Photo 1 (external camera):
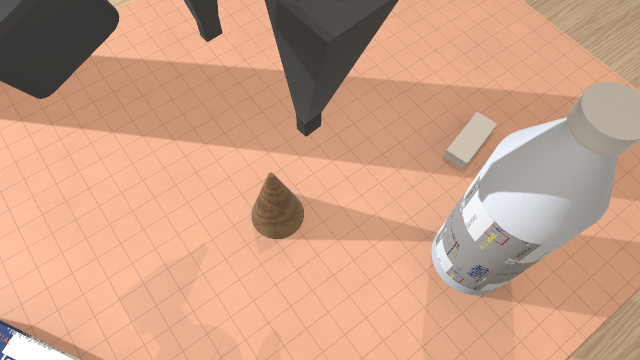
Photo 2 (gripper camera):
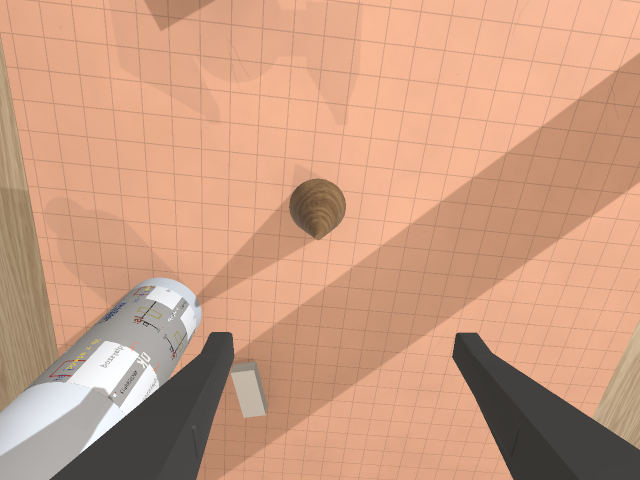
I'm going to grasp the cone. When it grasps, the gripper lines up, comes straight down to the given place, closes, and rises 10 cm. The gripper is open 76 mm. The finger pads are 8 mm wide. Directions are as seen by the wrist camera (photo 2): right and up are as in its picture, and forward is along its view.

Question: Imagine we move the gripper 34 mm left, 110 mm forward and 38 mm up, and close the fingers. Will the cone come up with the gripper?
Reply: No.
